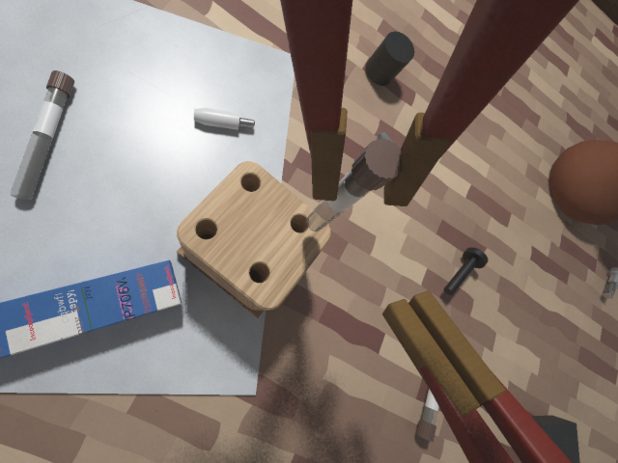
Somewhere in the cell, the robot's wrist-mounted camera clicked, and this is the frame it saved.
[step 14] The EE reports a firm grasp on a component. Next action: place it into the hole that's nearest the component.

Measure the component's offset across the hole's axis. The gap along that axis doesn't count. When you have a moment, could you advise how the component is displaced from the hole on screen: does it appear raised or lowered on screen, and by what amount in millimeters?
Lowered, 2.5 mm
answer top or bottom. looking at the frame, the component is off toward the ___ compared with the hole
bottom
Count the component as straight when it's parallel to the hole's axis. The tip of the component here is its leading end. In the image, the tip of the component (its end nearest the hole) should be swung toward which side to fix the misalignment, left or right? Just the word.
left
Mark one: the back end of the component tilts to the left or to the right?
left
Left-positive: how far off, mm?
-4.0 mm
